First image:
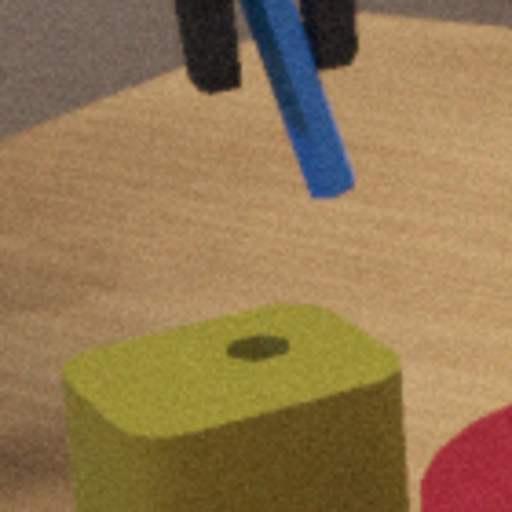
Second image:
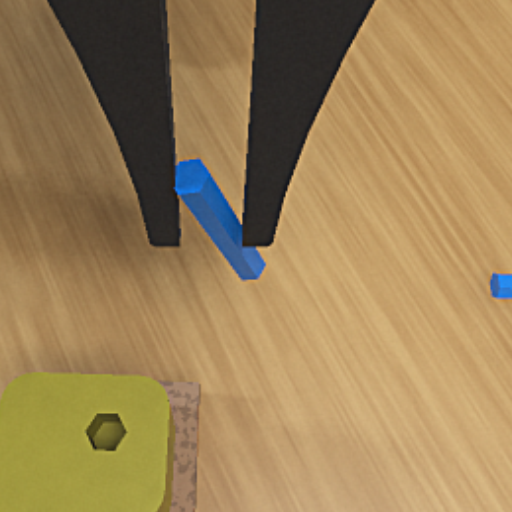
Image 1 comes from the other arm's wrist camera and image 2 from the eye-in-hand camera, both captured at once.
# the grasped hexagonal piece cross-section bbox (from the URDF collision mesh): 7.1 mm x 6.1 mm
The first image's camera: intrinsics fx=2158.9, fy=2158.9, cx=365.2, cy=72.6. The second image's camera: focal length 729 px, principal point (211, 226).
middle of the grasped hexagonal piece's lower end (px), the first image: (333, 187)
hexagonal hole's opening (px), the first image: (258, 347)
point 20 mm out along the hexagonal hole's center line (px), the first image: (245, 184)
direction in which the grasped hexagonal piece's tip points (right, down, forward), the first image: [0.30, 0.87, 0.40]
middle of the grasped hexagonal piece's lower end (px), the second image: (249, 266)
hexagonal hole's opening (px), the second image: (106, 431)
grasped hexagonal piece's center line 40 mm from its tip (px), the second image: (191, 179)
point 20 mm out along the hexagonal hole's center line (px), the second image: (90, 411)
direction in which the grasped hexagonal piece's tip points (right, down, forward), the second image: [0.28, 0.40, 0.87]
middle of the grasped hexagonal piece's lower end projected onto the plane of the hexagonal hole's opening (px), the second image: (248, 274)
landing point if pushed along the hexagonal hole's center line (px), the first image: (335, 219)
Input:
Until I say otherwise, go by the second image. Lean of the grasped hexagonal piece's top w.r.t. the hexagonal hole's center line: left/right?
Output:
left
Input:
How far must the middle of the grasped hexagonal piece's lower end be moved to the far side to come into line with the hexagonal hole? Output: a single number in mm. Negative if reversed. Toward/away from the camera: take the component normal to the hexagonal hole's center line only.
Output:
-28.7
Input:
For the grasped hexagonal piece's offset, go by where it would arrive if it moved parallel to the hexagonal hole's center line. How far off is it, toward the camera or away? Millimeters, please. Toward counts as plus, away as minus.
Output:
-28.7 mm
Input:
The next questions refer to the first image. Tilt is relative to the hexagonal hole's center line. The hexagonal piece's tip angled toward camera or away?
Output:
away
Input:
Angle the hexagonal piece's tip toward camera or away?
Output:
toward
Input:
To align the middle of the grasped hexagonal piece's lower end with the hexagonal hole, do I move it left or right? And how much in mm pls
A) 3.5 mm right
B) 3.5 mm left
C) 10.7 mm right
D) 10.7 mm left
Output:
D
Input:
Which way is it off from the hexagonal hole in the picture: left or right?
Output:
Right
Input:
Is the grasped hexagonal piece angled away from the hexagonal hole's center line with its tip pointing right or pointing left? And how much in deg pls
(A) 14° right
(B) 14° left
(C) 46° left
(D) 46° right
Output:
A
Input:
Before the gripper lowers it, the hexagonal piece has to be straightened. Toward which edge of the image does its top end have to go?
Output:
Right
